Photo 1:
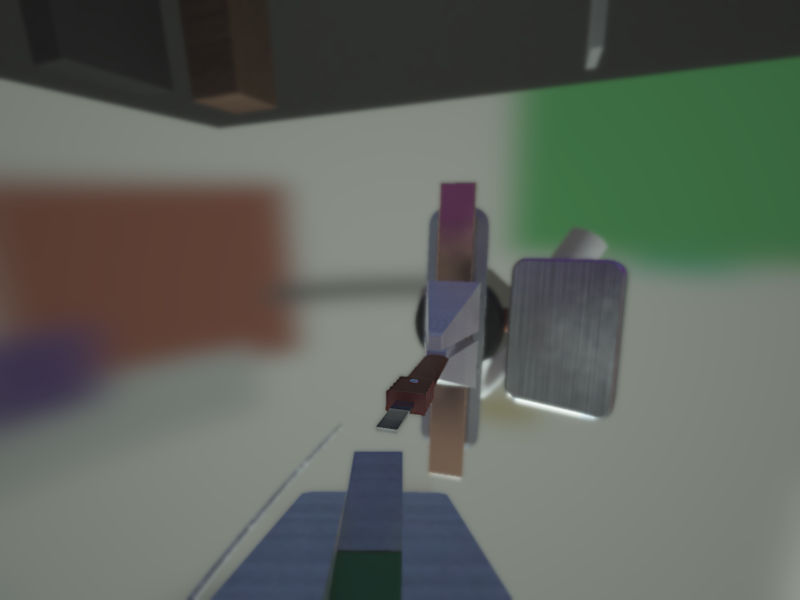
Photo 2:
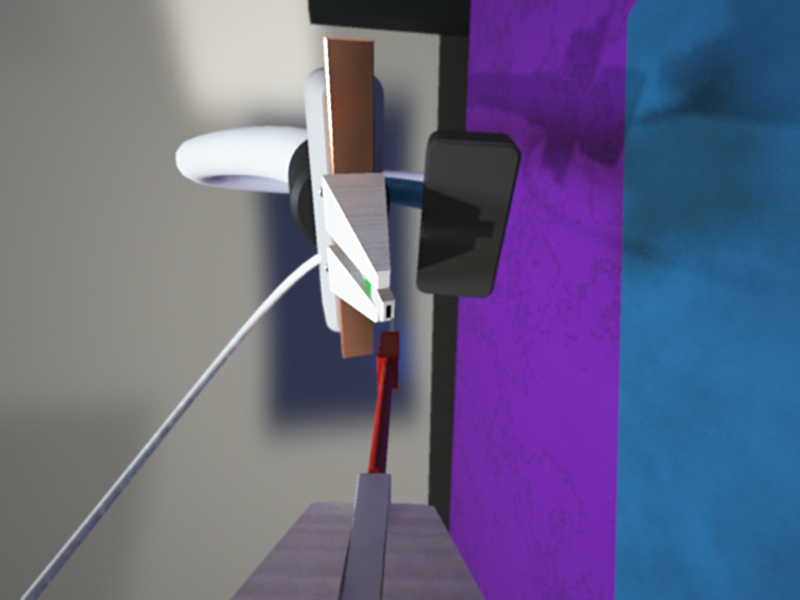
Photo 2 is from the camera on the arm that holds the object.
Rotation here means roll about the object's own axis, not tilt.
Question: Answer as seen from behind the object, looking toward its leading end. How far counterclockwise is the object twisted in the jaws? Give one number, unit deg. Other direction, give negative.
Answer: 0
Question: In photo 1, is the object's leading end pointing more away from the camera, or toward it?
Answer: Toward
